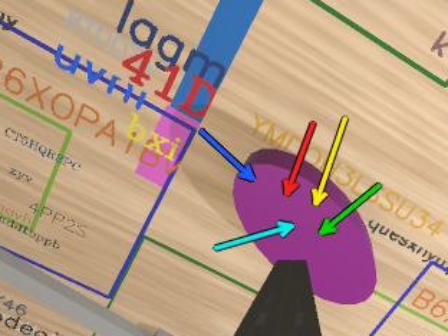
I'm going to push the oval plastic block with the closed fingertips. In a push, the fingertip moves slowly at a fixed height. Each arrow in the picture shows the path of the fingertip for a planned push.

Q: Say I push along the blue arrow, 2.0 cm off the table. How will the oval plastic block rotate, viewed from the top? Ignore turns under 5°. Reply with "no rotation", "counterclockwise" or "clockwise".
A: no rotation
